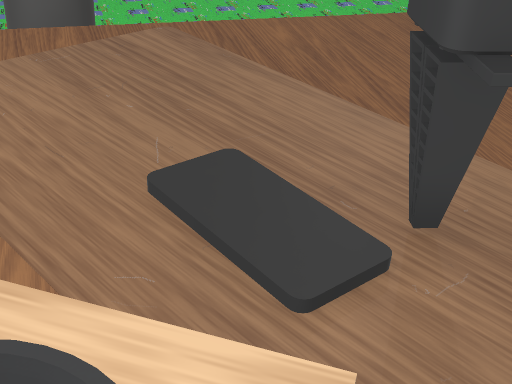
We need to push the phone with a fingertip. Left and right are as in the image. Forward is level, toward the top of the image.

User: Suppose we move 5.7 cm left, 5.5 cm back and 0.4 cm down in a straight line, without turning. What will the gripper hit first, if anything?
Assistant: The phone
